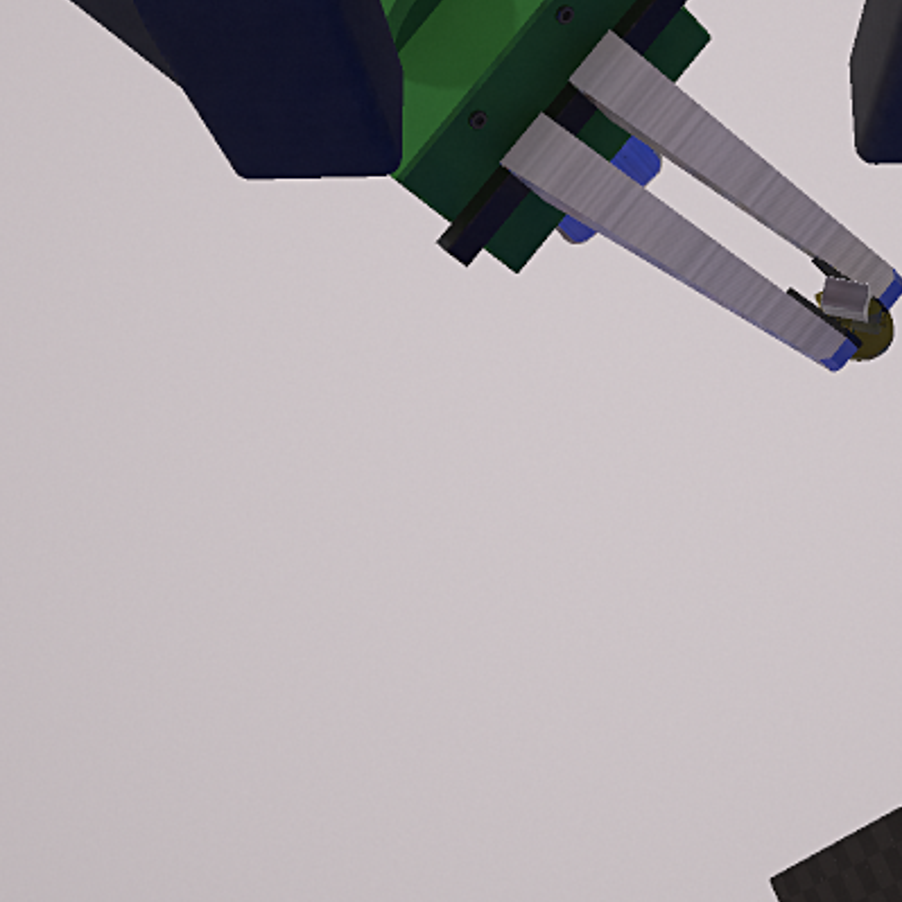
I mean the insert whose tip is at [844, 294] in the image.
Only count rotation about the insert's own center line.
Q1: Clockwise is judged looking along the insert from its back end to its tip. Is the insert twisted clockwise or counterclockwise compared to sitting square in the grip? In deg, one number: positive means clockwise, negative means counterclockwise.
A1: 27
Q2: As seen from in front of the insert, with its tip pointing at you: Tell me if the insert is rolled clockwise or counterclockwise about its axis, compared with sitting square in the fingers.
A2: Counterclockwise
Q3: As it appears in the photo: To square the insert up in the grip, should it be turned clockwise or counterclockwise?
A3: Clockwise
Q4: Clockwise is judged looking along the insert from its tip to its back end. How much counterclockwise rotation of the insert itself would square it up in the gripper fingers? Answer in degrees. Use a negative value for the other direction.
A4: -27
